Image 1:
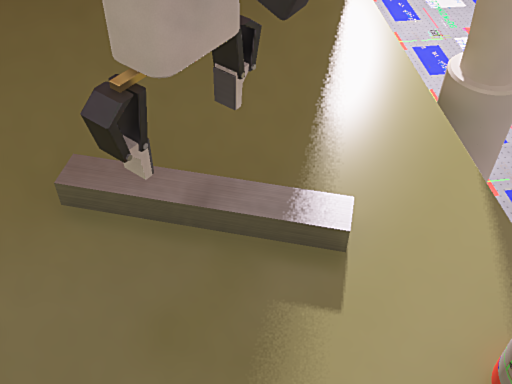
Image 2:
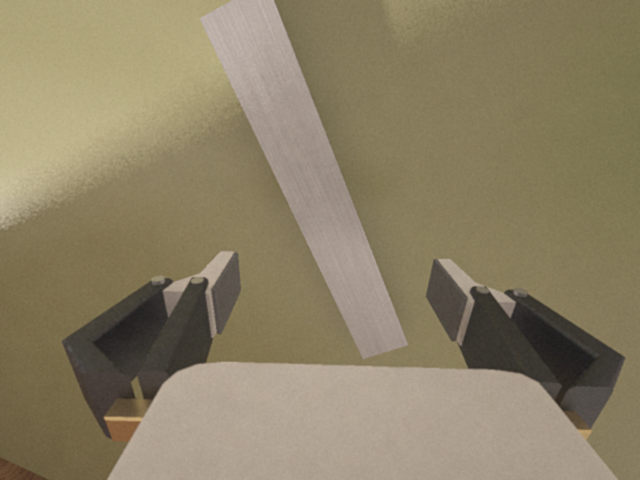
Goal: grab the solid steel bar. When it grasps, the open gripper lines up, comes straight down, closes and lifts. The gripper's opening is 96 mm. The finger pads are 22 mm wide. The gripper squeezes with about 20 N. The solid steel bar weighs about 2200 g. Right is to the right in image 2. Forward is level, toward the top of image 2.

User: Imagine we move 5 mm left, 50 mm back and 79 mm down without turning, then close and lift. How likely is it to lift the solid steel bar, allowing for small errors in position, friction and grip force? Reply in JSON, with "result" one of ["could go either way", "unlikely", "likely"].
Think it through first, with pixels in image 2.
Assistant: Open fingertips: [264, 277] and [381, 281]
Their height above the table: 6 mm
Way in: a finger hits the solid steel bar at [385, 307].
Answer: {"result": "unlikely"}

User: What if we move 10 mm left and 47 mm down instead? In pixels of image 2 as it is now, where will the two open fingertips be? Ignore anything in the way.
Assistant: [243, 235] and [389, 240]

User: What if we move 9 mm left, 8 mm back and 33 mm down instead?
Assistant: [240, 256] and [394, 261]

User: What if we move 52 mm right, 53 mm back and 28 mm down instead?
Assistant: [336, 320] and [480, 325]

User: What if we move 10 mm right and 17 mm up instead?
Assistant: [253, 290] and [464, 297]
